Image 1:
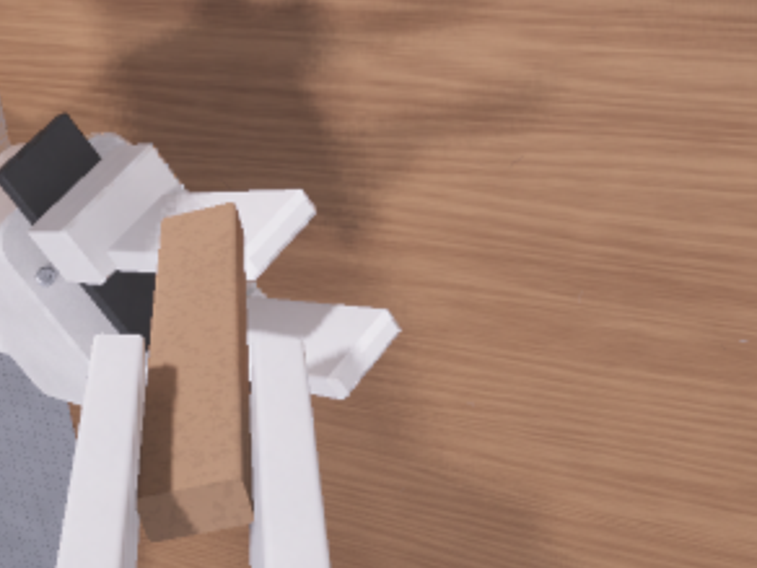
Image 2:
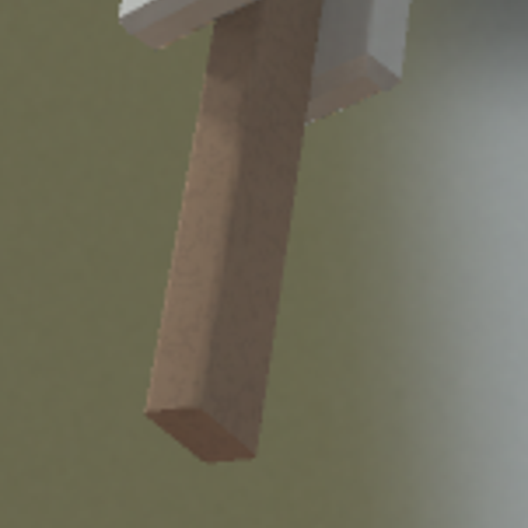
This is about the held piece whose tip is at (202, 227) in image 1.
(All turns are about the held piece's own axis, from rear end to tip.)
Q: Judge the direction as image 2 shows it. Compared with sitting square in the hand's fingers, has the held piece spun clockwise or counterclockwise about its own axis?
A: Clockwise
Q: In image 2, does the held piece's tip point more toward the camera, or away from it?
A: Toward
